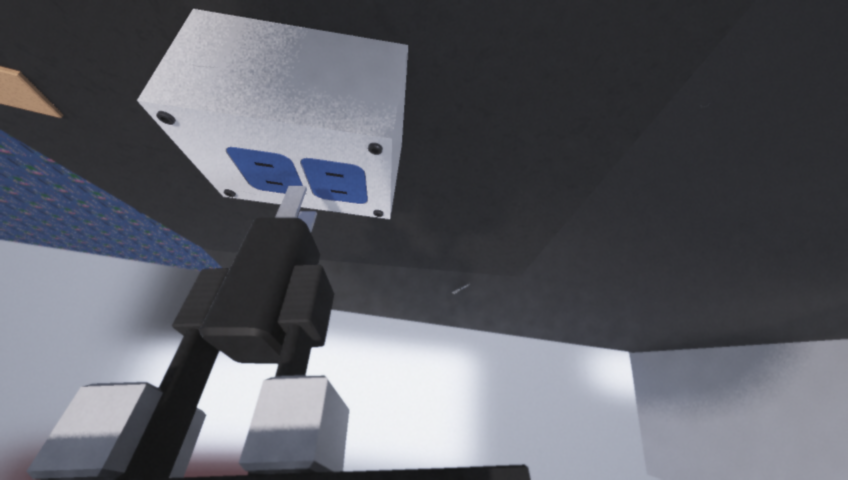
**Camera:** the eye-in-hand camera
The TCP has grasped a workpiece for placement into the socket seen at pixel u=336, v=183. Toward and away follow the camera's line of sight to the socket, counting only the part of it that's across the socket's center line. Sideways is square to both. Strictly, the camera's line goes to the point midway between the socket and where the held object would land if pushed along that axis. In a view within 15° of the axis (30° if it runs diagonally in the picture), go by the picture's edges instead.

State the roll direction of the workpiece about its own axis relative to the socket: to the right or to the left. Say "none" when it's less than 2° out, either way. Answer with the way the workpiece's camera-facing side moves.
left
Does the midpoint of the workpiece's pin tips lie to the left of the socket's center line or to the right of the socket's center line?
left
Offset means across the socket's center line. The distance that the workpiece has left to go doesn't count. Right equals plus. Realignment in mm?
10 mm
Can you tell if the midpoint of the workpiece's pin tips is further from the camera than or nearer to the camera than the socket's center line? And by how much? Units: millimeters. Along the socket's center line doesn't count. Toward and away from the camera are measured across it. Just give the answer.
nearer, 3 mm
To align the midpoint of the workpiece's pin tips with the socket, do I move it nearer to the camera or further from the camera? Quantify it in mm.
further, 3 mm
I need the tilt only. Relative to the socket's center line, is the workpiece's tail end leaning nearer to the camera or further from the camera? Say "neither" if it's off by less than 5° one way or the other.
nearer
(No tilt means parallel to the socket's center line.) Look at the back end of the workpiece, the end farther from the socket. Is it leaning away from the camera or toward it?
Toward it
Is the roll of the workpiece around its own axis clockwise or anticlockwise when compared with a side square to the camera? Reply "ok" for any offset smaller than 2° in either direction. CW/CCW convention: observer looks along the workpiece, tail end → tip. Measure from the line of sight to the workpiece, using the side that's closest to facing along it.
anticlockwise
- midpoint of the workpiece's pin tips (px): (303, 200)
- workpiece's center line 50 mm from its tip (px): (257, 324)
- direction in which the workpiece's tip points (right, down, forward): [0.02, -0.77, 0.64]
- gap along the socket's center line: 13 mm
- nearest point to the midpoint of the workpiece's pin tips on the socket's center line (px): (330, 210)
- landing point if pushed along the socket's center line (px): (311, 172)
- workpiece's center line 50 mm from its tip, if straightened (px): (264, 337)
